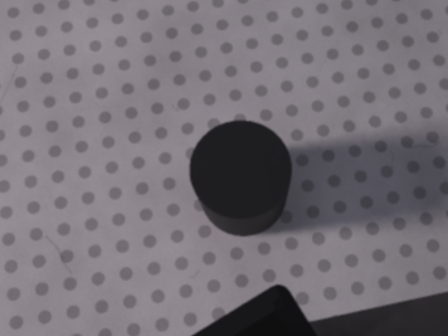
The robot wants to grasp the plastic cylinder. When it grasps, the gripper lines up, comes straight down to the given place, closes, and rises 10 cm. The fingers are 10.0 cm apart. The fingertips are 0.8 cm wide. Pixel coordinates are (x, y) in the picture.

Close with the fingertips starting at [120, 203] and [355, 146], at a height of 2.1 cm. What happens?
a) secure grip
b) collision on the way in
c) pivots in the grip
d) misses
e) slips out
a
